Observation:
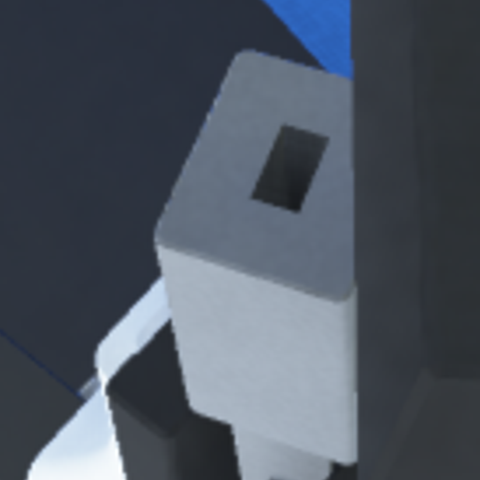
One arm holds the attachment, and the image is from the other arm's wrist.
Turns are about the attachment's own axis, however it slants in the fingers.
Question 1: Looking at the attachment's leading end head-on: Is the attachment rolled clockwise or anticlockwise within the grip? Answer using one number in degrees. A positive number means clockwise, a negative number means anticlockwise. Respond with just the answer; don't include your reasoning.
-18.4
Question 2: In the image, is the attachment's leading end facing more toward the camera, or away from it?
Toward
